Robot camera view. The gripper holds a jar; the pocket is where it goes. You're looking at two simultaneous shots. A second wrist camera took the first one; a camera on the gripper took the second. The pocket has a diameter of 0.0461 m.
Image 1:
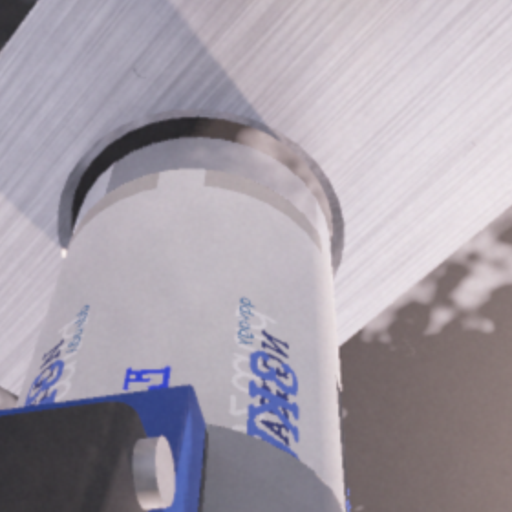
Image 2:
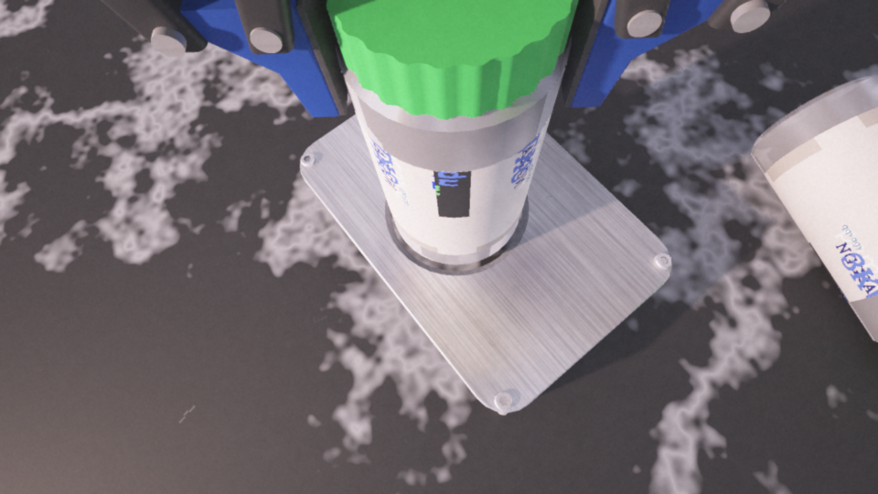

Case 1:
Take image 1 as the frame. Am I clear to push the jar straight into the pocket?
Yes. It's lined up and straight, so slide it straight in.
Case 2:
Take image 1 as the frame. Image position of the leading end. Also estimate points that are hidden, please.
(204, 243)
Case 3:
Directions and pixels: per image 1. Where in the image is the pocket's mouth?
(201, 239)
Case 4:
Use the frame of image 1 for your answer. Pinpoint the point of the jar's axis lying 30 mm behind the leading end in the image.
(190, 359)
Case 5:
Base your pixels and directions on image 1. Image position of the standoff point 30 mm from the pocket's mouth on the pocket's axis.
(187, 353)
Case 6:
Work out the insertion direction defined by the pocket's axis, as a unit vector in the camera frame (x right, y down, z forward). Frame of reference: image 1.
[0.00, -0.60, 0.80]
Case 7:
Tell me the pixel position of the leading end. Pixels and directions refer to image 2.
(456, 206)
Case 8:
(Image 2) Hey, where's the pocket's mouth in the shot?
(456, 206)
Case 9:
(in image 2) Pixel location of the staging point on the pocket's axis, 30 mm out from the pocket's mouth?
(455, 162)
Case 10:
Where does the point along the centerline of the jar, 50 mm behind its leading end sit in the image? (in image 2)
(454, 119)
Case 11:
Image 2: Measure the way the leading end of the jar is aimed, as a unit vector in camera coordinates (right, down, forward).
[0.04, 0.33, 0.94]
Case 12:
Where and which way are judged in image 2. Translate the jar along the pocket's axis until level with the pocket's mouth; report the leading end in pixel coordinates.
(456, 208)
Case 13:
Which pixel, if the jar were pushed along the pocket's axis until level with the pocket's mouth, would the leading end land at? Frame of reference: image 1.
(204, 238)
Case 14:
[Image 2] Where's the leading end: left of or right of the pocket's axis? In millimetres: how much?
0 mm
